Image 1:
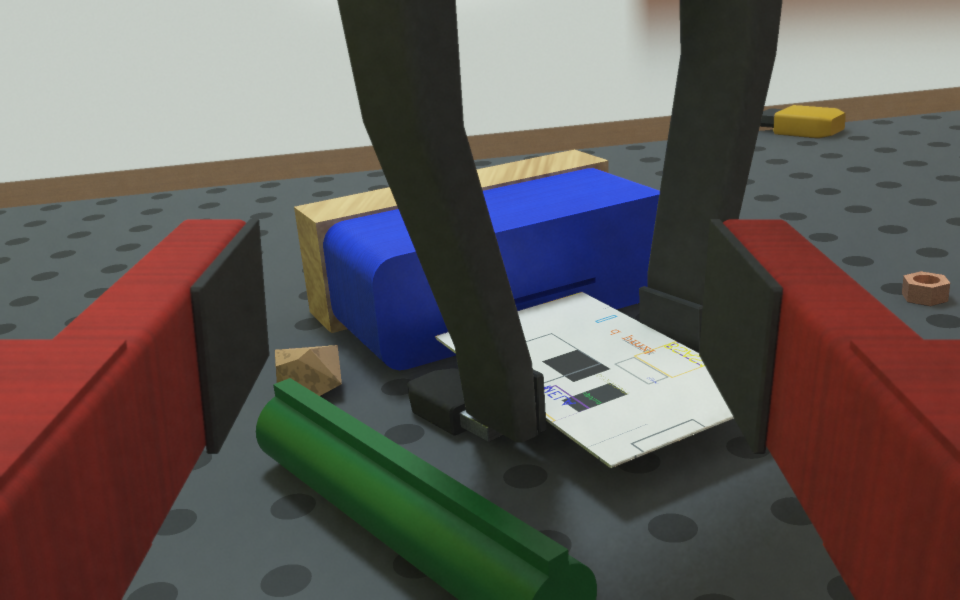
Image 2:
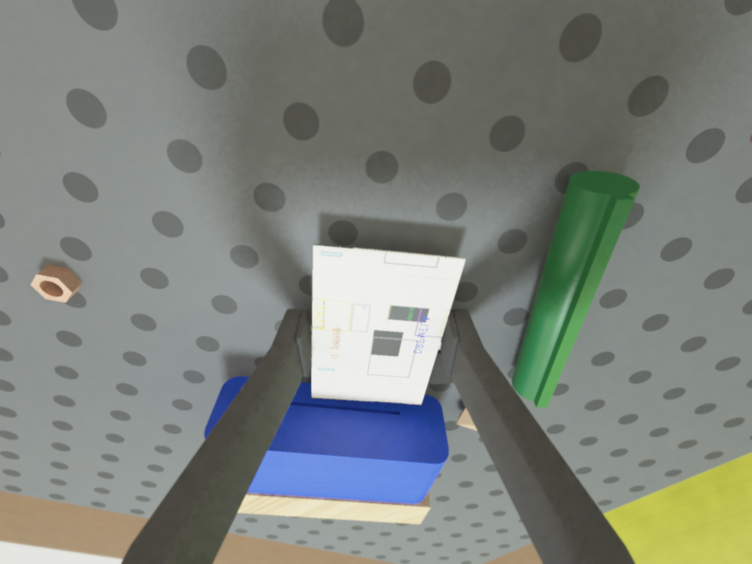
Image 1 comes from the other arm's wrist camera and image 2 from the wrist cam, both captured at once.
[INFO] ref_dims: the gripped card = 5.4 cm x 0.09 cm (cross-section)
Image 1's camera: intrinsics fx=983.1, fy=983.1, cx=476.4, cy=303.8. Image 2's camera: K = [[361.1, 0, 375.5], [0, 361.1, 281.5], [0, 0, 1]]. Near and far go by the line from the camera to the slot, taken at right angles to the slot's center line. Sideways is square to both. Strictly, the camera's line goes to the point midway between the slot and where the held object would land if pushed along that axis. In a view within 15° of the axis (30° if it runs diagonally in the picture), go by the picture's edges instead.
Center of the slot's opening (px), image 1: [524, 299]
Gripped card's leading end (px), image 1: [511, 314]
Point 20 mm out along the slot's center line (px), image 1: [556, 318]
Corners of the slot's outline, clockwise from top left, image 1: [448, 316], [594, 277], [594, 282], [449, 322]
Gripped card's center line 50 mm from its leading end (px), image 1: [609, 374]
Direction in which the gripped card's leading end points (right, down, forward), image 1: [-0.50, -0.32, 0.80]
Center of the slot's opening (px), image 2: [346, 408]
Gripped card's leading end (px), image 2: [366, 400]
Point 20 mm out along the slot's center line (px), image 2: [350, 384]
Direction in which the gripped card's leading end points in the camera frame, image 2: [-0.11, 0.80, 0.59]
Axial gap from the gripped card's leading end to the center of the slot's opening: 8.1 mm
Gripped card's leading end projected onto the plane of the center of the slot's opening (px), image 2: [364, 409]
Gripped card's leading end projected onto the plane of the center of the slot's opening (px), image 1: [499, 306]

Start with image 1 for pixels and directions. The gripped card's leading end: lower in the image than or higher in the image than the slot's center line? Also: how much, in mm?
Lower, 6.3 mm

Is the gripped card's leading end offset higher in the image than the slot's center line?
No

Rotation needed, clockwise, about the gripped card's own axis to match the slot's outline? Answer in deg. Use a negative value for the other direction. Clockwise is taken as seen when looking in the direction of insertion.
0

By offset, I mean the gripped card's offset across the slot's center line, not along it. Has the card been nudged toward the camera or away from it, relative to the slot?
Toward it

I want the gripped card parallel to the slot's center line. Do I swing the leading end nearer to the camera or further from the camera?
Further

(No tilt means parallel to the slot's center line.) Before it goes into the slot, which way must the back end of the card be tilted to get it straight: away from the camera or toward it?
The back end must be tilted 3° toward the camera.

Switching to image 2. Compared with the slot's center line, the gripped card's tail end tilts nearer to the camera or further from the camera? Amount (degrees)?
Further, 1 degree

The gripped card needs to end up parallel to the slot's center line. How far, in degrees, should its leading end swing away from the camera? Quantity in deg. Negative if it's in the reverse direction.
1
